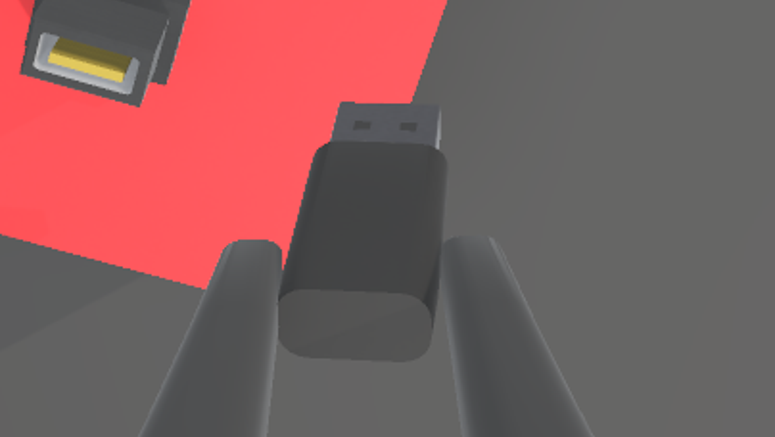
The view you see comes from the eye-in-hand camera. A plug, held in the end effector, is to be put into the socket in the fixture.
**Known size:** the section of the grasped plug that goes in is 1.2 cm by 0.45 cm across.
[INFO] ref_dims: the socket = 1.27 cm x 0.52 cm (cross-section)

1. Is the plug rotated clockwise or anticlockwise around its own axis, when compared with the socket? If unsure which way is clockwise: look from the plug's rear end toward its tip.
Anticlockwise
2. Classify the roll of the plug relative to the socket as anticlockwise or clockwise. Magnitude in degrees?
Anticlockwise, 18 deg
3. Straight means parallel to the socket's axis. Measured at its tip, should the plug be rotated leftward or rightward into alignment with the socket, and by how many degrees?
Leftward, 4°
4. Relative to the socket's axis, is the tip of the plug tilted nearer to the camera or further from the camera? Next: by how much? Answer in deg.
Nearer, 5 deg
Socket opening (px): (86, 63)
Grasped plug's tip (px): (389, 118)
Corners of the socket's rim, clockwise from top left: (41, 31), (140, 59), (130, 95), (32, 67)
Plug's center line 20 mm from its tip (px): (373, 211)
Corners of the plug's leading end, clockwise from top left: (339, 100), (440, 103), (440, 136), (340, 133)
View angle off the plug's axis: 30 deg
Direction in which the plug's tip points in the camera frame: [0.08, -0.44, 0.89]
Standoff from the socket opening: 12.6 mm
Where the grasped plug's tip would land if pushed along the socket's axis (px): (389, 76)
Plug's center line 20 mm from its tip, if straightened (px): (389, 199)
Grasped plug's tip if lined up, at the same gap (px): (65, 105)
